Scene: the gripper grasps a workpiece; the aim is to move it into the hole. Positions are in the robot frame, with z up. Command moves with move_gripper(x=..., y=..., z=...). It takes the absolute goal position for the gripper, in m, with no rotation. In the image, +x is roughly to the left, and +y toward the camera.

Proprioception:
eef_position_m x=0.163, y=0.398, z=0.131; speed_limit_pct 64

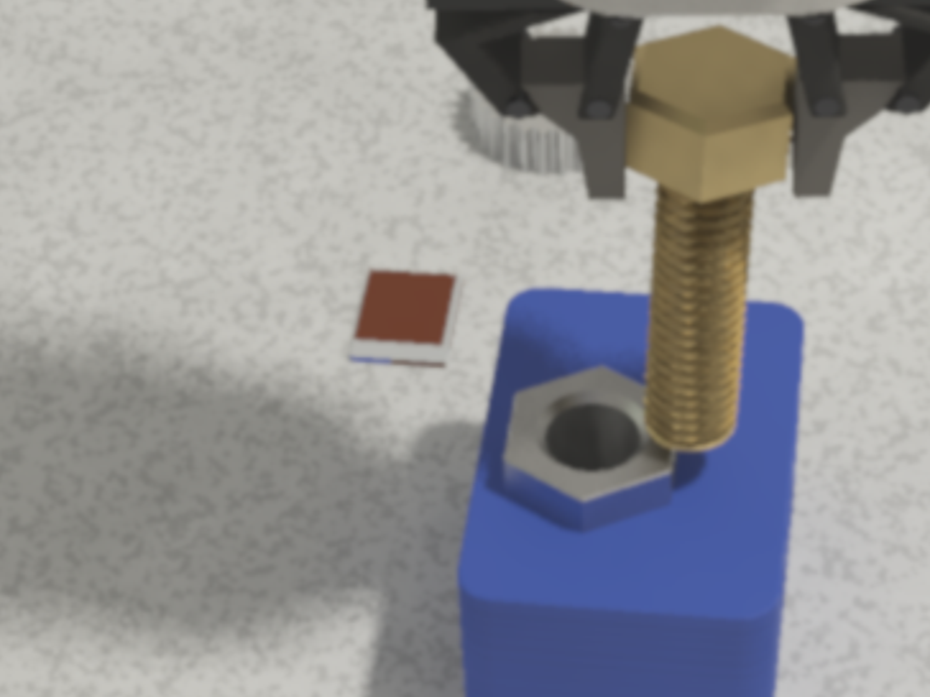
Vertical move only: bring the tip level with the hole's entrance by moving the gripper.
move_gripper(x=0.163, y=0.398, z=0.128)
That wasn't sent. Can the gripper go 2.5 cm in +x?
move_gripper(x=0.188, y=0.398, z=0.131)
